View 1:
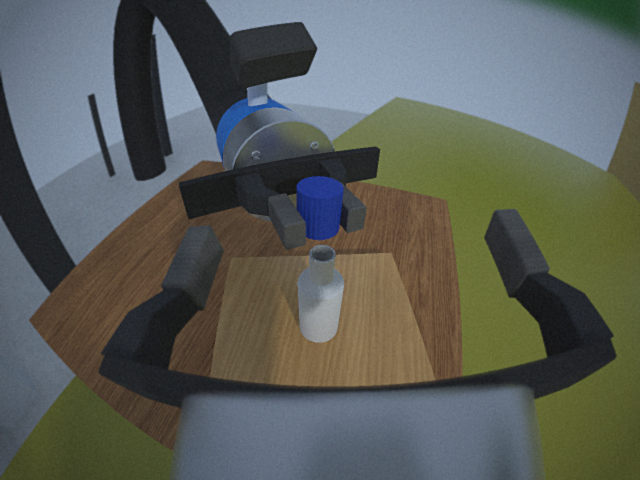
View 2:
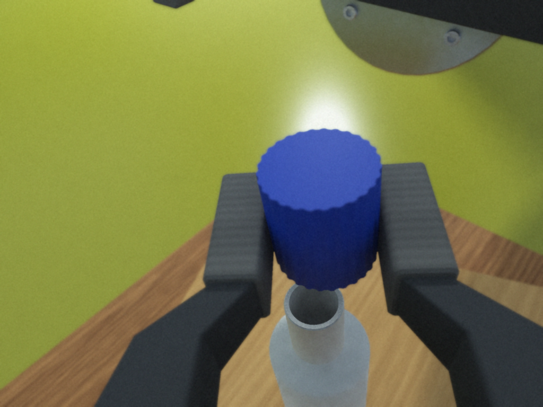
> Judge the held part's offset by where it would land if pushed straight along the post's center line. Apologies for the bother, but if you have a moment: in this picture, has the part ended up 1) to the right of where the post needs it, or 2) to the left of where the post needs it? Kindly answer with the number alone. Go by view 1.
2

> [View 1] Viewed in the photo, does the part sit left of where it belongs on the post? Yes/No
Yes

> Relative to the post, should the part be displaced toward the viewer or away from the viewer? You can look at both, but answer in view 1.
Away from the viewer
